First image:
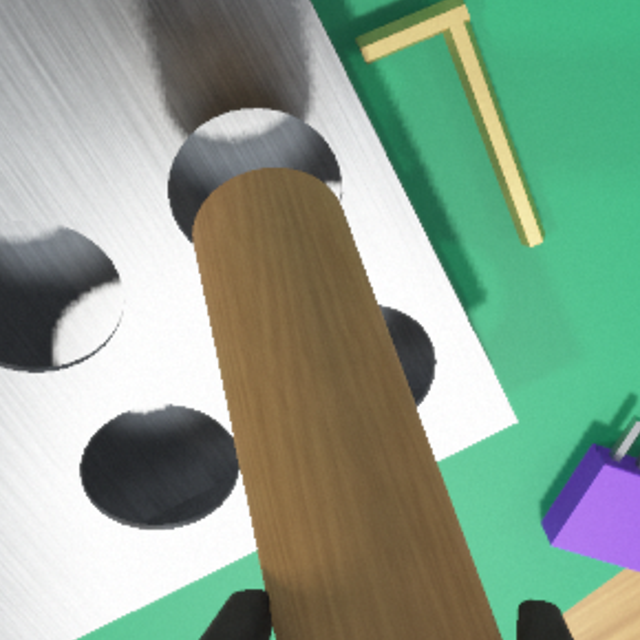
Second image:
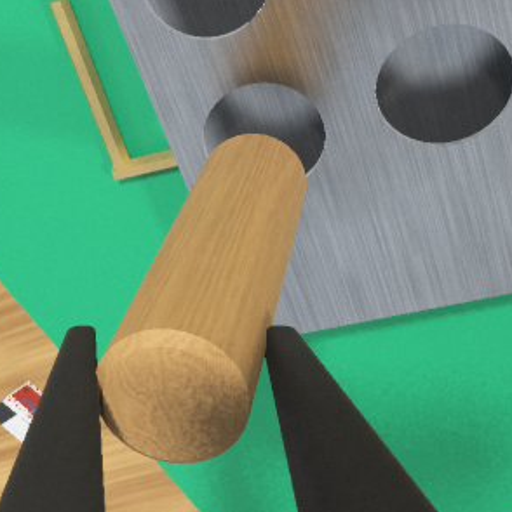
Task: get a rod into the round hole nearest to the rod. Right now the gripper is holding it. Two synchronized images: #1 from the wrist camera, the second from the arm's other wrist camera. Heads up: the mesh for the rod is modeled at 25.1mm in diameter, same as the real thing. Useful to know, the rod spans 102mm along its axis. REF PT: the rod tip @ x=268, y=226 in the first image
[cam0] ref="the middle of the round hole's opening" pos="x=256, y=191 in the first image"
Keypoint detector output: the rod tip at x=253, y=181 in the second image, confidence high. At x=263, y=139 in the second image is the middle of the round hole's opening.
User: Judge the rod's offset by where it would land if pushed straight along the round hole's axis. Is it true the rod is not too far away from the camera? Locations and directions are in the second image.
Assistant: No

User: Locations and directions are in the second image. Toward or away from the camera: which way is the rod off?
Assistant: Away from the camera

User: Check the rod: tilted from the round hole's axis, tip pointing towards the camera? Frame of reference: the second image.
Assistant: No

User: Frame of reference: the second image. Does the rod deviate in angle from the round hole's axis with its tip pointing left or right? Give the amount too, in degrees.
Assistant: Right, 3°

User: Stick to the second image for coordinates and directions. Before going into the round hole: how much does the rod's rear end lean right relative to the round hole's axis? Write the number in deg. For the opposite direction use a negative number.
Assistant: -3
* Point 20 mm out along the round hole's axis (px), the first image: x=268, y=239
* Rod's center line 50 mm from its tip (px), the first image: x=327, y=428
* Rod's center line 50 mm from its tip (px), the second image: x=220, y=267
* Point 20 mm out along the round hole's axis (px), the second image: x=255, y=177
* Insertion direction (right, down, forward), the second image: [0.25, -0.61, 0.75]
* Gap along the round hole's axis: 18.8 mm
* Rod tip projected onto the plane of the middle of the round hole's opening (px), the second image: x=261, y=145
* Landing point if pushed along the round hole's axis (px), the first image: x=257, y=181

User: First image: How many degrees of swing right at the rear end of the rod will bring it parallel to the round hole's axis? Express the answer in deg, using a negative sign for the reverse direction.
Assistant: -1

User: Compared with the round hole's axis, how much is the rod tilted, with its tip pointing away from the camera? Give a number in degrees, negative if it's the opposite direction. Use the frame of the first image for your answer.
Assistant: -9

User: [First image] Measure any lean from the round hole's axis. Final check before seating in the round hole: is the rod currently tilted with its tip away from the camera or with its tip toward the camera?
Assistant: It is tilted with its tip 9° toward the camera.
